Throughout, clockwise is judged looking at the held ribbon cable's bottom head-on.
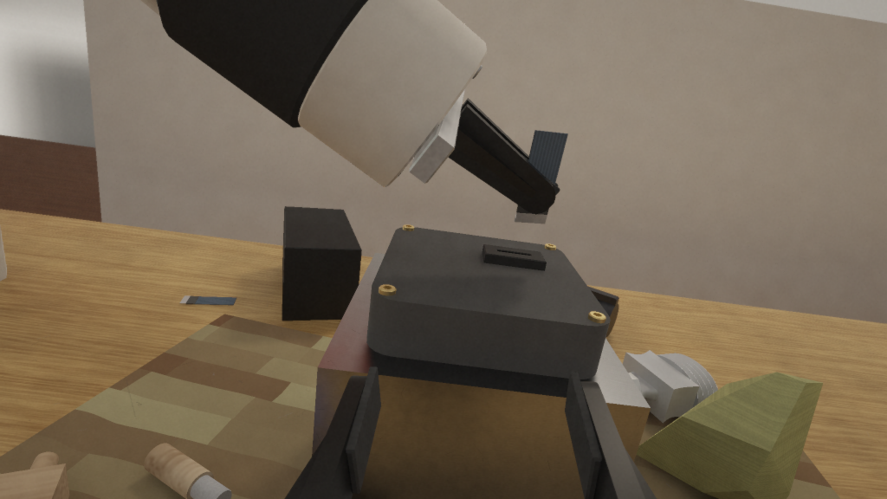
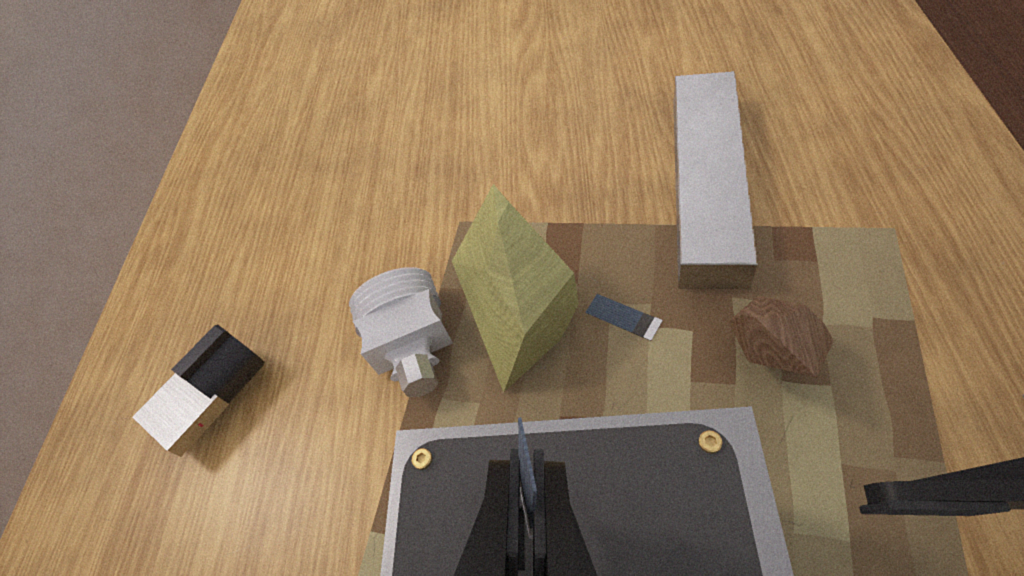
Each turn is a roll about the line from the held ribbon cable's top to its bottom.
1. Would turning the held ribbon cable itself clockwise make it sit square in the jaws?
No
